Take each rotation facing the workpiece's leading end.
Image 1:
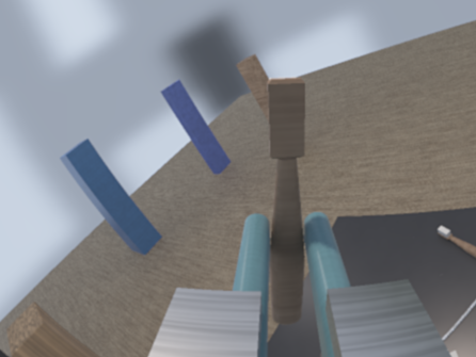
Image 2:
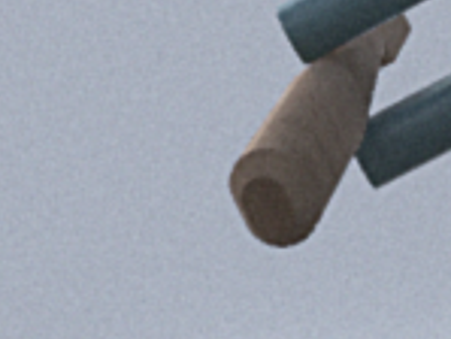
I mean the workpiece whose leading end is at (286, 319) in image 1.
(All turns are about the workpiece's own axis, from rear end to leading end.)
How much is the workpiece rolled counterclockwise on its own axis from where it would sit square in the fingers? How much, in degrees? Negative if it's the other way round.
-4
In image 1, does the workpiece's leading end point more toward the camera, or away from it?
Away
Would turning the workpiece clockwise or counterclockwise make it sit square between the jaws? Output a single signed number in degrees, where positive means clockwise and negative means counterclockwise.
-4
